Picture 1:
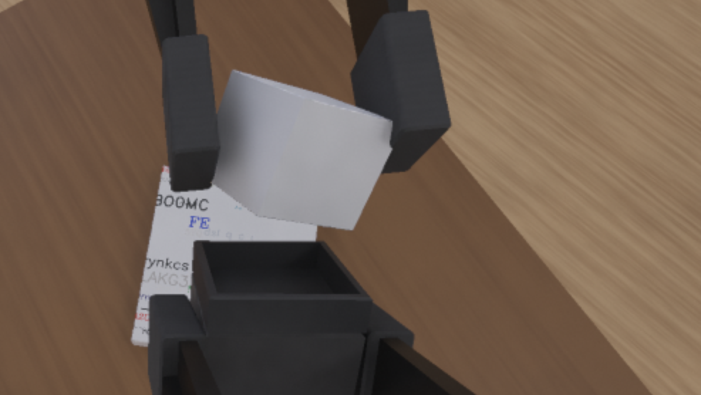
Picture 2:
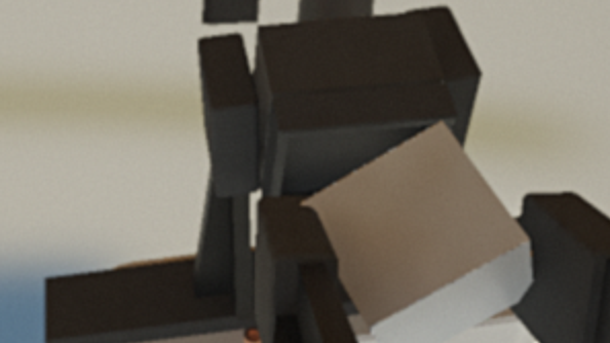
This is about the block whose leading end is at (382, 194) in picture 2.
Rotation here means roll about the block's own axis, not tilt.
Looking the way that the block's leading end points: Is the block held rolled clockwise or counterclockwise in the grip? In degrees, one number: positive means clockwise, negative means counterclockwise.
-22.8
